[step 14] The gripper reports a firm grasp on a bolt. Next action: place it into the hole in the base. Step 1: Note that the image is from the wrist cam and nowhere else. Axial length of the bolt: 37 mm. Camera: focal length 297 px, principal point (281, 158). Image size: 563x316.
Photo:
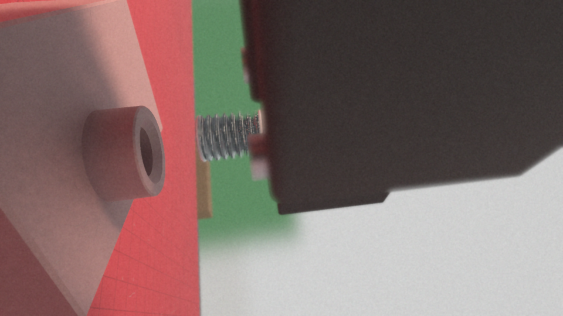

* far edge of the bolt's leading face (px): (204, 138)
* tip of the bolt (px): (200, 138)

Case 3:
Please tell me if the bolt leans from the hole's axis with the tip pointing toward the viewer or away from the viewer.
away

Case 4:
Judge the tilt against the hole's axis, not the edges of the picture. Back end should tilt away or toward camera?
away
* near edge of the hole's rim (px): (143, 152)
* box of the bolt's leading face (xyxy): [194, 115, 205, 161]
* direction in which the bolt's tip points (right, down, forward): [-0.99, 0.11, -0.07]
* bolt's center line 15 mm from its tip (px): (260, 132)
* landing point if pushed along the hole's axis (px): (147, 144)
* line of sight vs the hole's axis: 73 degrees

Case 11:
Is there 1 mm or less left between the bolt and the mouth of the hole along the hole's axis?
no

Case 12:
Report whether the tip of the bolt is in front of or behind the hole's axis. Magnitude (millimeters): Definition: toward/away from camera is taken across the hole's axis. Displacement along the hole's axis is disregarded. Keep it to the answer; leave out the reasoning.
in front, 3.3 mm
